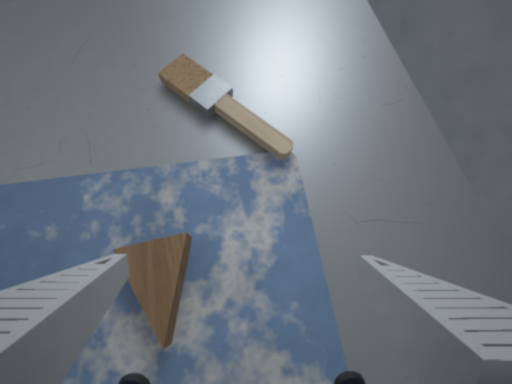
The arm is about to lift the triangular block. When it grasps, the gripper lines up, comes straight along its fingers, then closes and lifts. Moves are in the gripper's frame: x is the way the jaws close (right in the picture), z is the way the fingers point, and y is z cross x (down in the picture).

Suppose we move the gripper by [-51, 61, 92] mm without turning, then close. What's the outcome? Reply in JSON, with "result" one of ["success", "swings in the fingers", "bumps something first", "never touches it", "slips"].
{"result": "success"}

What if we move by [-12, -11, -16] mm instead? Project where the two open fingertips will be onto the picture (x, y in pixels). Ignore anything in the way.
[60, 260] and [344, 262]

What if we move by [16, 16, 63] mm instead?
[200, 236] and [338, 238]

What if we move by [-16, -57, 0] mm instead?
[59, 103] and [330, 110]

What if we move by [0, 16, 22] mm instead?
[151, 271] and [336, 272]
